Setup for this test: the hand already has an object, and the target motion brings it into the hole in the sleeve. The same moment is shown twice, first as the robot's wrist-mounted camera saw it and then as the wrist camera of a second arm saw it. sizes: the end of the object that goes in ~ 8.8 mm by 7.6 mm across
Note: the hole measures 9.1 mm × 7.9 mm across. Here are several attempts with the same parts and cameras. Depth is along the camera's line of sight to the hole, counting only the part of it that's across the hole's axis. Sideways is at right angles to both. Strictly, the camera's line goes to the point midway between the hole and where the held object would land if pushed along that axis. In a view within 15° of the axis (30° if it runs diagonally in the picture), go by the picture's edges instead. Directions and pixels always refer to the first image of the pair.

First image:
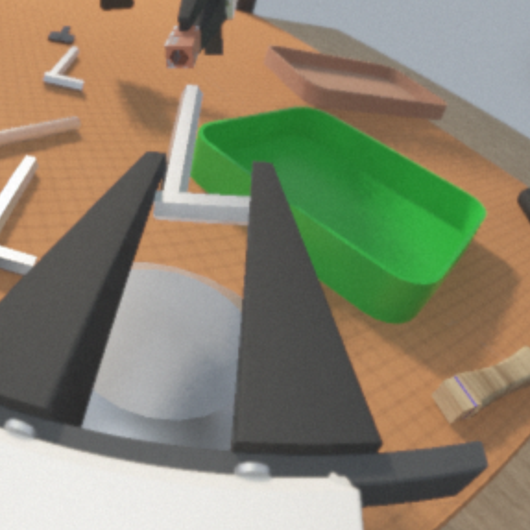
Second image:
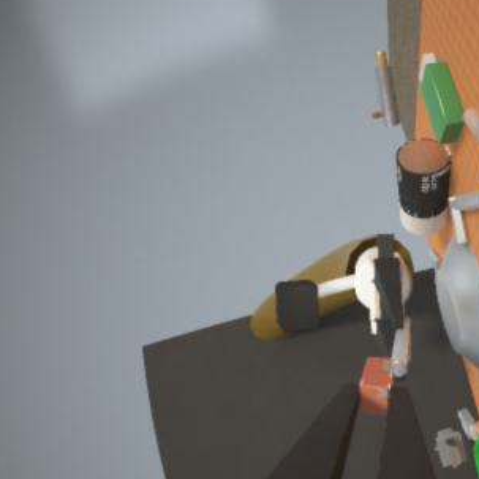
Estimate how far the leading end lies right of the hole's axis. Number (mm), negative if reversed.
10
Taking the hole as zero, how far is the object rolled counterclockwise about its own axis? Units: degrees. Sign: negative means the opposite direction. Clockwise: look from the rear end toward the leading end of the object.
-4.4
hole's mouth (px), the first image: (179, 57)
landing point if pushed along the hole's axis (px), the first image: (199, 71)

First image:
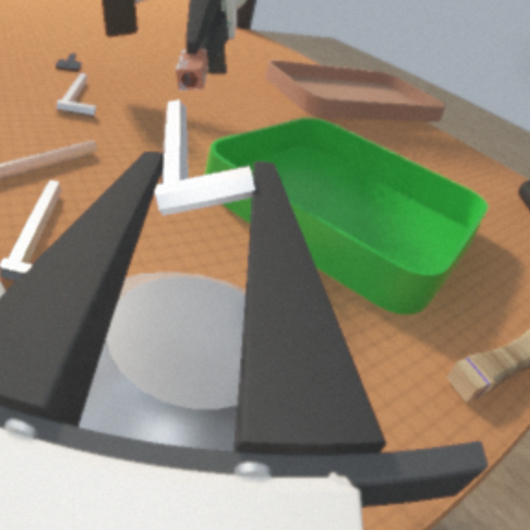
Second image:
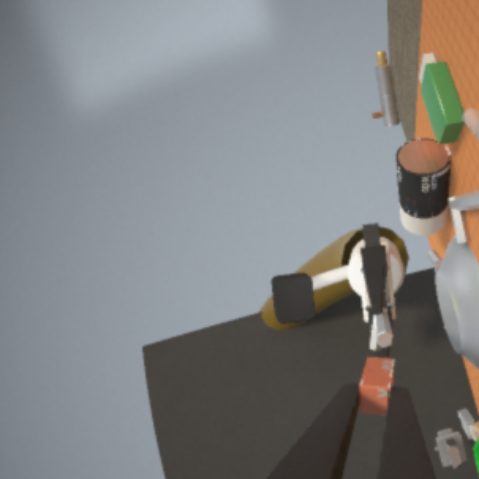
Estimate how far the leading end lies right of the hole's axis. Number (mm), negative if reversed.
-2
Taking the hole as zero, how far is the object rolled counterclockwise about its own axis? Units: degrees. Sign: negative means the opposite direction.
6.0
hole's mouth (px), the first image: (189, 79)
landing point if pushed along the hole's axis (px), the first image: (185, 78)

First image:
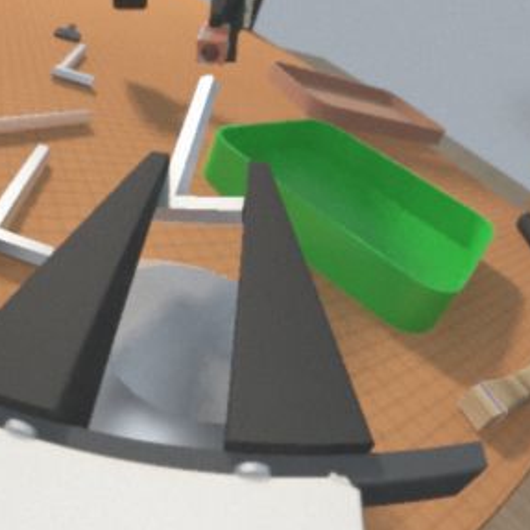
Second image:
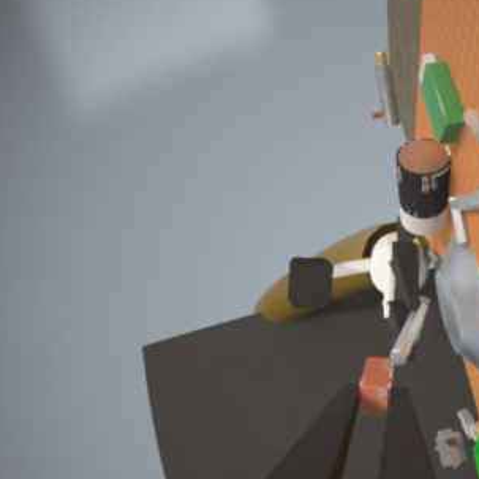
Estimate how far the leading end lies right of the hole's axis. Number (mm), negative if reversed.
3
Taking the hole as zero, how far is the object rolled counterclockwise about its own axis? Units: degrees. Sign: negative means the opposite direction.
10.7
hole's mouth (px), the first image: (210, 52)
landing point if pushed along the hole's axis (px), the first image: (214, 66)

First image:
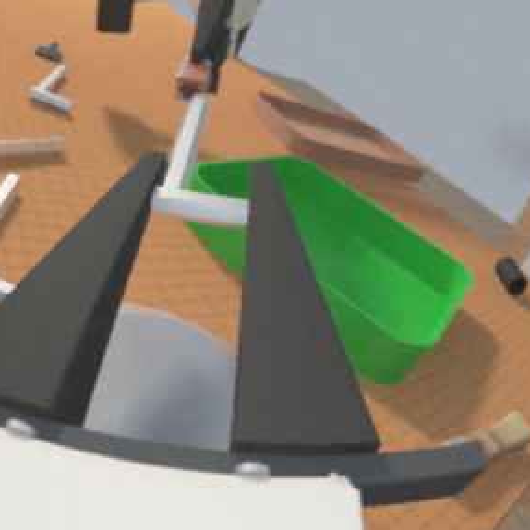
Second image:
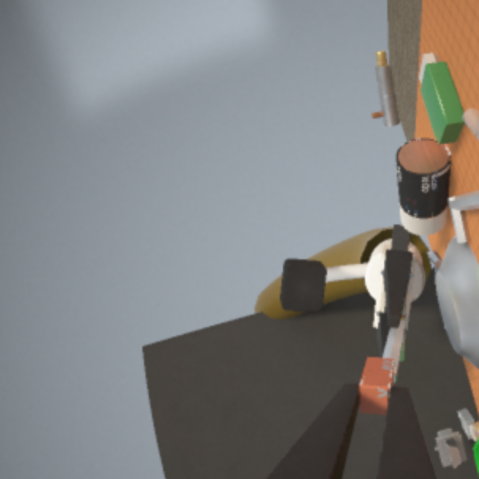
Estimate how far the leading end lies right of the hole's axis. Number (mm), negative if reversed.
5
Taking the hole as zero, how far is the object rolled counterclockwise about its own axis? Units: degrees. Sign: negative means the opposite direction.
-0.7
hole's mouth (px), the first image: (189, 90)
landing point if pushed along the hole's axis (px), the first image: (200, 98)

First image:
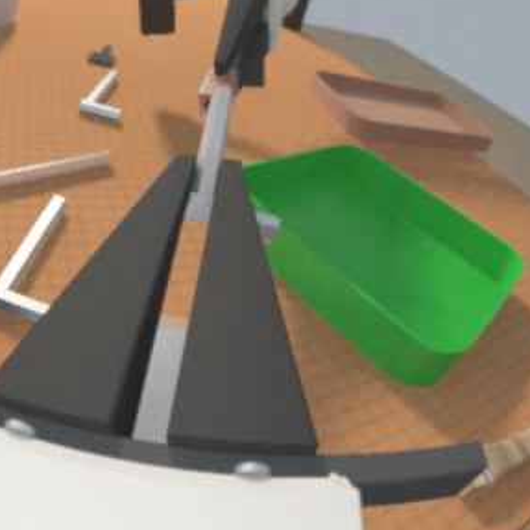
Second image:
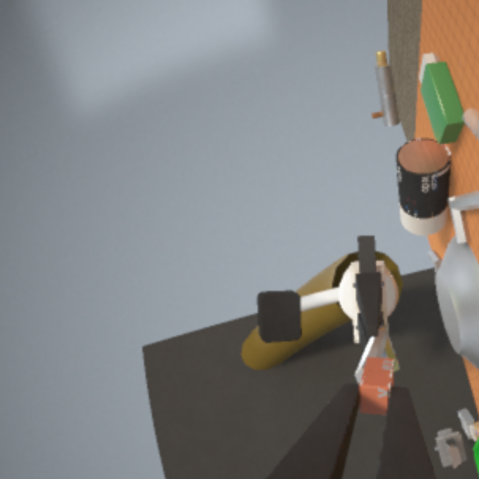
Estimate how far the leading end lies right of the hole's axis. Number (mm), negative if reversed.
2
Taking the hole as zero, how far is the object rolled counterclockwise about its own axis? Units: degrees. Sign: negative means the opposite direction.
-21.6
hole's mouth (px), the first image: (213, 105)
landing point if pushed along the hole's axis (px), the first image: (224, 91)

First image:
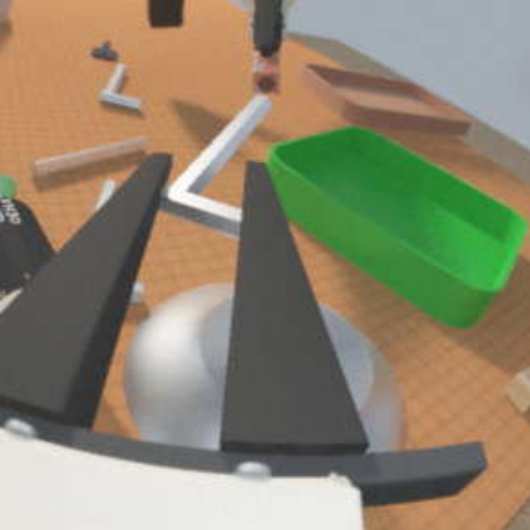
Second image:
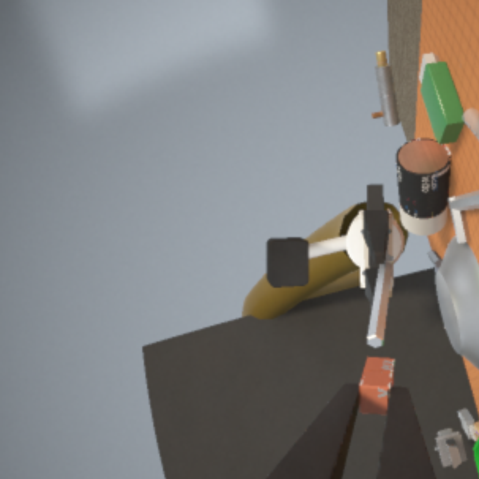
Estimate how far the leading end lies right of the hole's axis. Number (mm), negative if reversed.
-1
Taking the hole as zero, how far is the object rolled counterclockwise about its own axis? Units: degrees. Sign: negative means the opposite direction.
0.7
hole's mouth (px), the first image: (266, 83)
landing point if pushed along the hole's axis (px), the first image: (264, 73)
